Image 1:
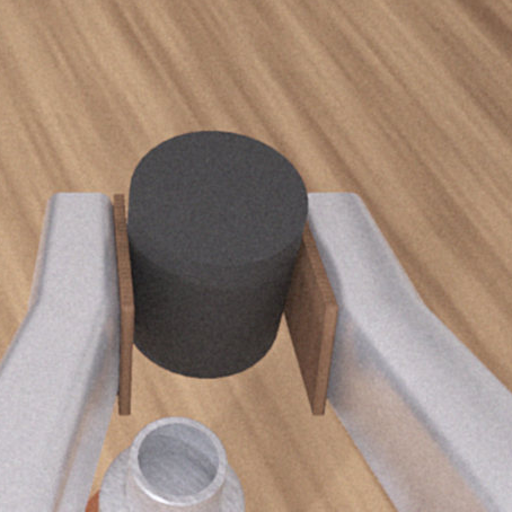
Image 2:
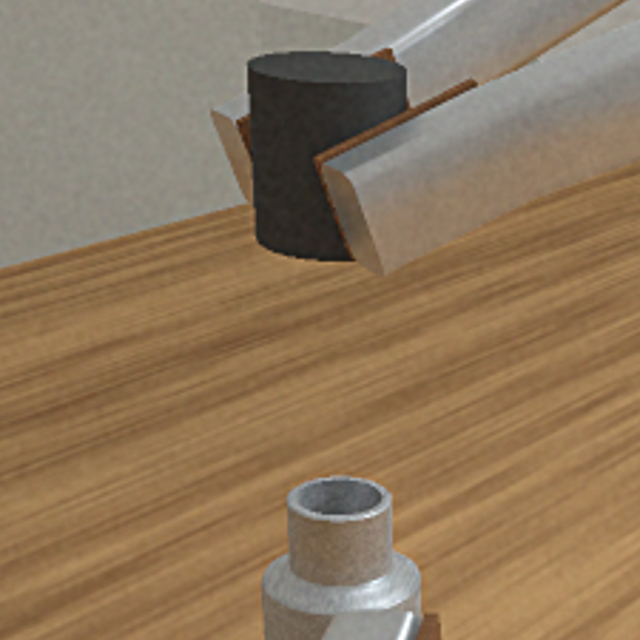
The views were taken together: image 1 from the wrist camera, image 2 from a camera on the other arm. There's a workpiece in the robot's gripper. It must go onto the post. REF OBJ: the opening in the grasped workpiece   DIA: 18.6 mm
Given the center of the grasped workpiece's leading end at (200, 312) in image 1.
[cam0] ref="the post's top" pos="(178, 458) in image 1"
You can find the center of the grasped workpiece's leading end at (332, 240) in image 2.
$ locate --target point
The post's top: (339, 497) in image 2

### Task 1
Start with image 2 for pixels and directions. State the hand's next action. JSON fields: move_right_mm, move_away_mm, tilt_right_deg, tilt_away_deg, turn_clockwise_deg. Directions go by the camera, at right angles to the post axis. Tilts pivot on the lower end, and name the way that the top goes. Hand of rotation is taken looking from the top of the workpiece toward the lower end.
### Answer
{"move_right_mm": -0.2, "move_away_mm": -0.1, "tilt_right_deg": 0, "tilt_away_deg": 0, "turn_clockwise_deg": 0}
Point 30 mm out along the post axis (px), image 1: (192, 361)
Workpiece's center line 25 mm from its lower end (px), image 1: (218, 197)
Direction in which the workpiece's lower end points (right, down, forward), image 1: [0.00, 0.66, 0.75]
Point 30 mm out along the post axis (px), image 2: (333, 322)
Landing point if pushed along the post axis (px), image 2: (340, 496)
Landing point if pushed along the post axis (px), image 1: (178, 460)
